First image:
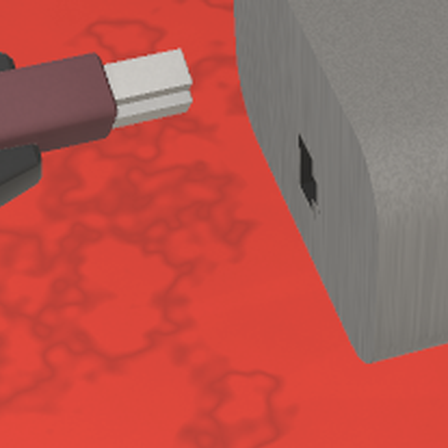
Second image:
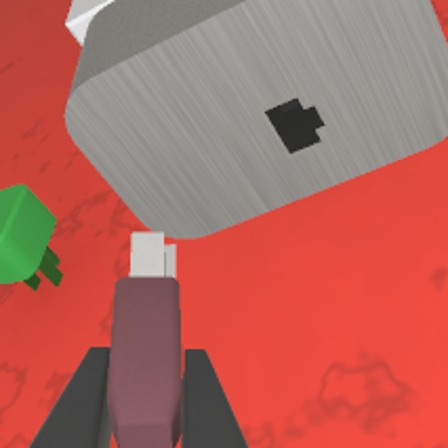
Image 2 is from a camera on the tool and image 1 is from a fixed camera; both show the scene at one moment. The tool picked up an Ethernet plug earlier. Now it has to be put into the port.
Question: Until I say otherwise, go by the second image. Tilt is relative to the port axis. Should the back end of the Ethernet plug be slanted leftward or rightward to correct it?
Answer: It should be slanted leftward.

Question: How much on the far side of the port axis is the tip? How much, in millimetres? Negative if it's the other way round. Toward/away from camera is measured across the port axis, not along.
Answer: 23.5

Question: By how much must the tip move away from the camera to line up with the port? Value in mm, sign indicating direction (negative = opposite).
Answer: -23.5

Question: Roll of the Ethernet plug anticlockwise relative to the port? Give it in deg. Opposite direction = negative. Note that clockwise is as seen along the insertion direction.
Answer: -30

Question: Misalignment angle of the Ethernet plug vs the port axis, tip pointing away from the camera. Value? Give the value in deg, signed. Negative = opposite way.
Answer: 7

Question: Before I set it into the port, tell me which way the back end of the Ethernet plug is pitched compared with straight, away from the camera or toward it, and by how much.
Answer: Toward the camera by 7°
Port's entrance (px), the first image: [306, 172]
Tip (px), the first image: [181, 78]
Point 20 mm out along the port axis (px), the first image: [191, 198]
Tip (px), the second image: [149, 253]
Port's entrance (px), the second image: [293, 126]
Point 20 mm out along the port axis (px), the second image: [304, 192]
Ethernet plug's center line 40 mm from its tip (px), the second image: [146, 402]
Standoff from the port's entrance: 11.5 mm
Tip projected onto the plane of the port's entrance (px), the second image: [151, 216]
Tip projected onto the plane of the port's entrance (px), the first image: [241, 65]

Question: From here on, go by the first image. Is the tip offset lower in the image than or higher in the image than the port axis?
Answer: Higher

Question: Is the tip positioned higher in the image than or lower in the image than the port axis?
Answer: Higher

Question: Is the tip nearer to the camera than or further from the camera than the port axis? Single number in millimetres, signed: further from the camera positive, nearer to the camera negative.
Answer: 32.4
